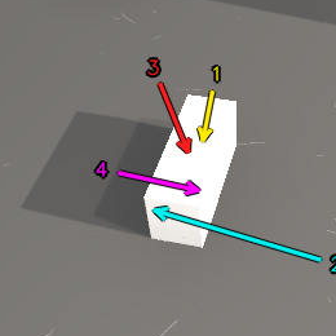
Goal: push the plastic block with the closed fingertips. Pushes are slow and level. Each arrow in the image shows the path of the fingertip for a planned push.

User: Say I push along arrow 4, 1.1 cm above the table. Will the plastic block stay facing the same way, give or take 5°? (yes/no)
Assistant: no
